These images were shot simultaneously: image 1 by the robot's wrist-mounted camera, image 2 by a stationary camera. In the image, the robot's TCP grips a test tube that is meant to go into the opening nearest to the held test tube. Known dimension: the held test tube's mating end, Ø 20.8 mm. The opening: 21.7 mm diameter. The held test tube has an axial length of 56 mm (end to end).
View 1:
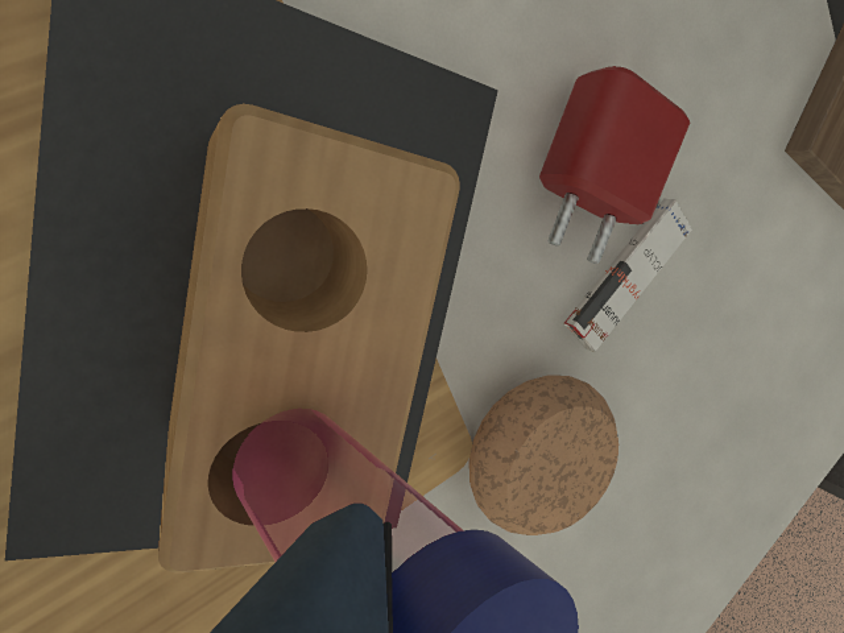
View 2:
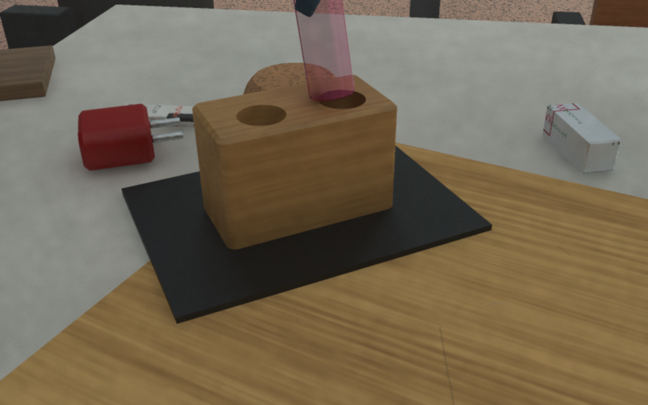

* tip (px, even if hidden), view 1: (289, 460)
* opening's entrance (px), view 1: (271, 474)
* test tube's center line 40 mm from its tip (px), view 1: (405, 596)
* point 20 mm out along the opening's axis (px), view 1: (289, 542)
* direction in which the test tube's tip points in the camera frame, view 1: [-0.58, -0.19, 0.79]
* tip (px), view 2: (332, 94)
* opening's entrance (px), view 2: (342, 99)
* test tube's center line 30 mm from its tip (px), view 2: (322, 28)
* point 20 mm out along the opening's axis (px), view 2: (342, 56)
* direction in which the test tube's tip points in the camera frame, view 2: [0.15, 0.89, 0.42]
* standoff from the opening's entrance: 1.8 mm
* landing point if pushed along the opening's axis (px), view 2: (332, 98)
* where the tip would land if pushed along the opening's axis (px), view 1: (287, 455)
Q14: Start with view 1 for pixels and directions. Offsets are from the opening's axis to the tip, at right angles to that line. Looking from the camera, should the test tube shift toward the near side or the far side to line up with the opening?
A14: Far side
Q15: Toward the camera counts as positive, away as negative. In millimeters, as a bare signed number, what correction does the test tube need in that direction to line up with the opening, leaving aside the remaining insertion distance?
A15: -2.5
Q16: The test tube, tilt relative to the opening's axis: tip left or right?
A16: left
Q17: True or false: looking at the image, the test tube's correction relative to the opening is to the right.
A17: False
